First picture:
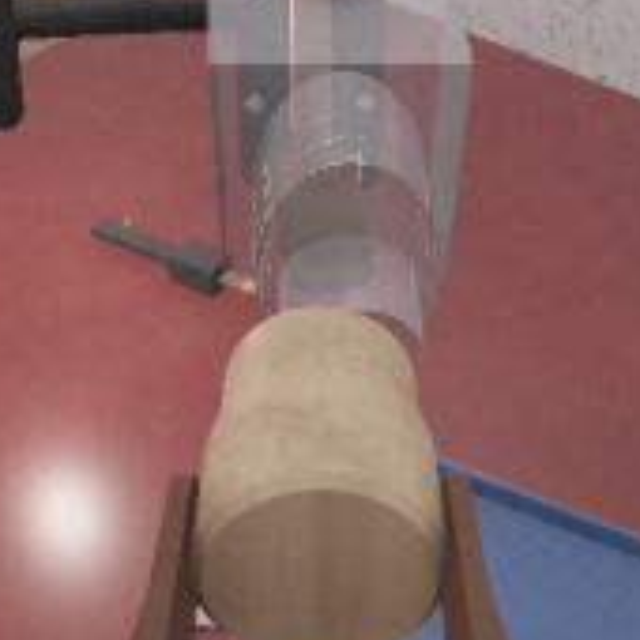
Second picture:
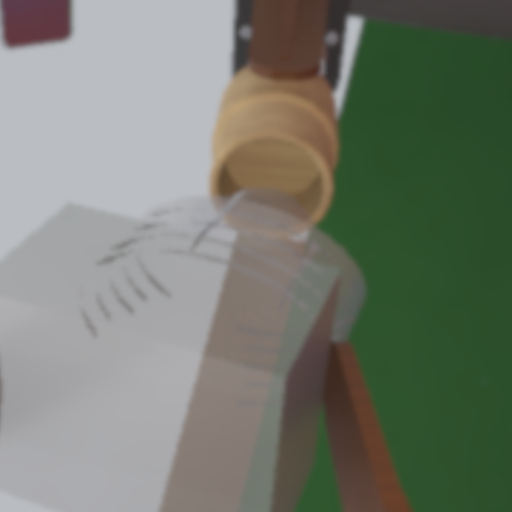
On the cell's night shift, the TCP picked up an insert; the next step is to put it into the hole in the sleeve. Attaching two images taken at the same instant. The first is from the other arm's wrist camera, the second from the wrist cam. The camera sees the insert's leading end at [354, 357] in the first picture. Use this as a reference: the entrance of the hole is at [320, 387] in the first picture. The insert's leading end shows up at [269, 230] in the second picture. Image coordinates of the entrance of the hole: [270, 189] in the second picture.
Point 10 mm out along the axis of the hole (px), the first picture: [320, 353]
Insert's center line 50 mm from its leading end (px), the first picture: [337, 166]
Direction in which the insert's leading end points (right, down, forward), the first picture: [0.09, 0.76, -0.65]
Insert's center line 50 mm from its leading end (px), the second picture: [184, 351]
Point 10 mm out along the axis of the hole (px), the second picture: [267, 210]
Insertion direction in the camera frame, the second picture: [0.11, -0.57, 0.82]
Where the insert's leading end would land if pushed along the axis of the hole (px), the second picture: [271, 209]
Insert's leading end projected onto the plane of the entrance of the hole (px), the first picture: [355, 390]

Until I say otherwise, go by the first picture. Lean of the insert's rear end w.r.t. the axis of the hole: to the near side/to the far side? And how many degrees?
Near side, 16 deg

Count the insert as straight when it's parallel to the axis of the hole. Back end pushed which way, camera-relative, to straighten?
Away from the camera.

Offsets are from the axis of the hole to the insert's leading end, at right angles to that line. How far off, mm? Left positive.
-6 mm

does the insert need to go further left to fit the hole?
yes

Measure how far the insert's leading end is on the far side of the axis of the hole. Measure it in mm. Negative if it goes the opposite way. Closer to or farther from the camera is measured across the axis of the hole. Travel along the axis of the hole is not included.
1

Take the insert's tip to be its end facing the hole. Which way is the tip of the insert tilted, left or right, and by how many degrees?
Right, 2 degrees

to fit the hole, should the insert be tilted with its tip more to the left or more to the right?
left

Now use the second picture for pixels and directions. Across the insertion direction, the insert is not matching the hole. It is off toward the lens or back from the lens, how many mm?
Back from the lens, 6 mm.

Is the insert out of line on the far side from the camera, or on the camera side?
On the far side from the camera, 6 mm.
